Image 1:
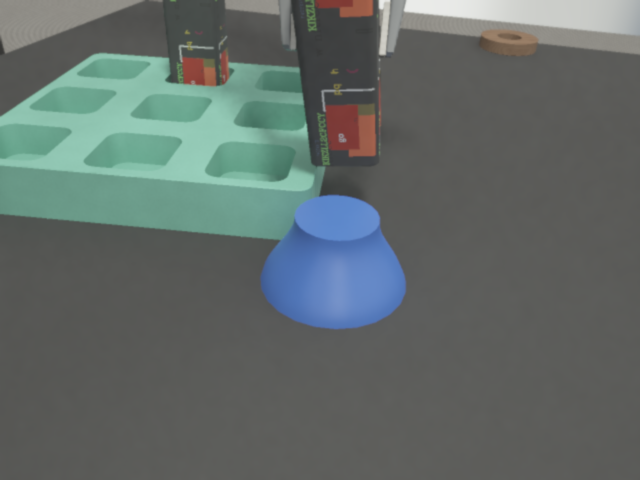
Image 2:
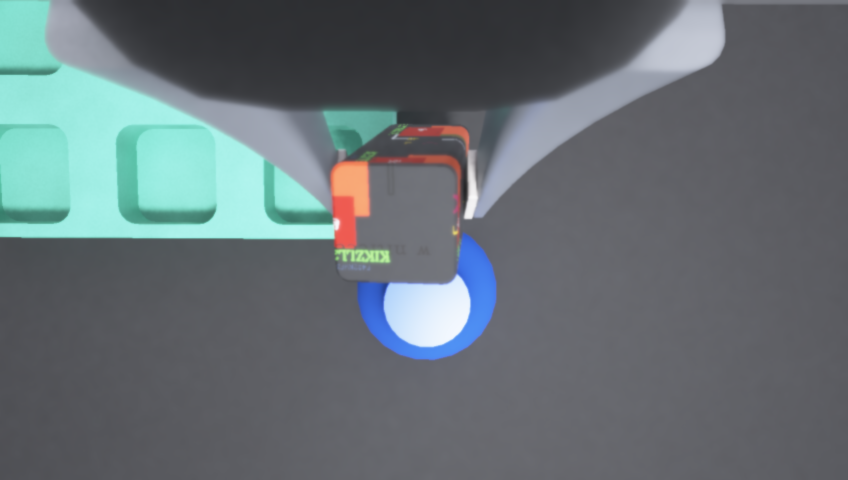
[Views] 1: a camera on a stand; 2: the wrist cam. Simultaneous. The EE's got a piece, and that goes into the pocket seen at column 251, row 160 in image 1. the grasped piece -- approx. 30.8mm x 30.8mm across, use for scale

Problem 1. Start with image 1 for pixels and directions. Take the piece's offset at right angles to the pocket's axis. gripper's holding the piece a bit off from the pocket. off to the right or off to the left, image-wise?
to the right

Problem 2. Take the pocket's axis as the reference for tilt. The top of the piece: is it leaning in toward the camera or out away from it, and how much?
In toward the camera, 12 degrees

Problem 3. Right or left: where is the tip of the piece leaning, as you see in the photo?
right

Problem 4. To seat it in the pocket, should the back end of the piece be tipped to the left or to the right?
right

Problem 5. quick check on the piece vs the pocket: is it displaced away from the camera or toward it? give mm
toward the camera, 2 mm
